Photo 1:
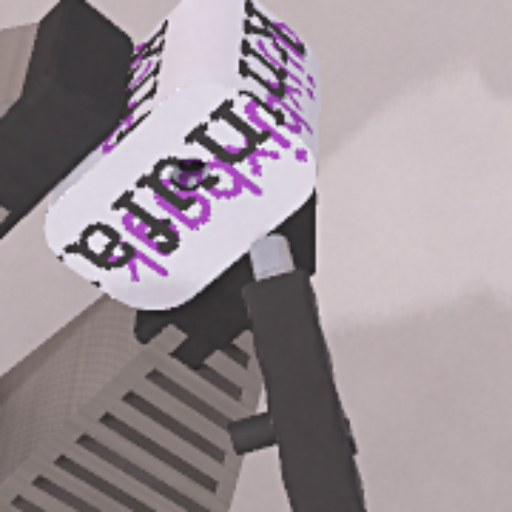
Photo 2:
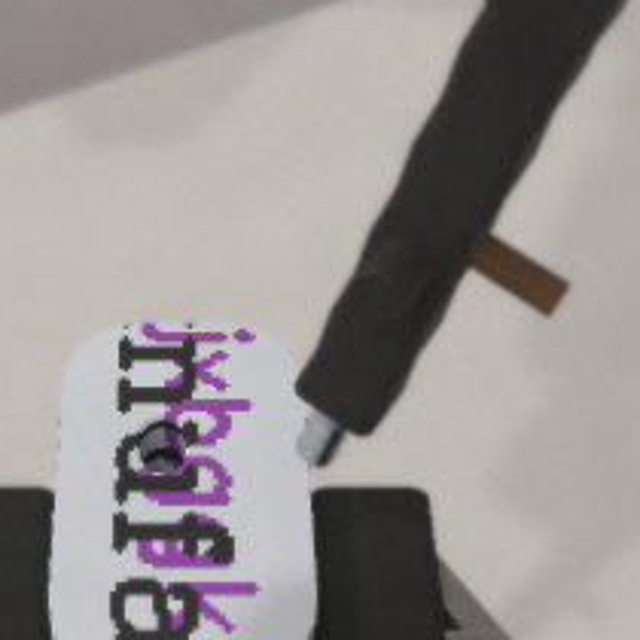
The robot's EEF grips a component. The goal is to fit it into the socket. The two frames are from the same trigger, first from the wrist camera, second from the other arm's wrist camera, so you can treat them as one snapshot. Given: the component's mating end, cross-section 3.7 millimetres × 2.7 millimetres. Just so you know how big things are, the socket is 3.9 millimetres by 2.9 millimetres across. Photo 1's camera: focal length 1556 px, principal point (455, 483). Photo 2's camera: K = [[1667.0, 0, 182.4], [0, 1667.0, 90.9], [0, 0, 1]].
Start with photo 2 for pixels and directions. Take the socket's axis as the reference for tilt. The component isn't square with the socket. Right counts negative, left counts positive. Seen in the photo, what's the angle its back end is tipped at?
-15°

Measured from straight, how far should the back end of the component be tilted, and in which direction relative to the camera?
2°, toward the camera

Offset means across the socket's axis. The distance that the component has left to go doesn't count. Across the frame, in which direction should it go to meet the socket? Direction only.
left

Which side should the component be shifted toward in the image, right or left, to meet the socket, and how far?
Left, 9.8 mm

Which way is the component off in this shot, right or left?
It's off to the right.

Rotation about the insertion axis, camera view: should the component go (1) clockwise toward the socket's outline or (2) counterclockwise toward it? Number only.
2

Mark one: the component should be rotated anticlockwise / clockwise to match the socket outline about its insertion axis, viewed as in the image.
anticlockwise

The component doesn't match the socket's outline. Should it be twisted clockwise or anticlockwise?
anticlockwise
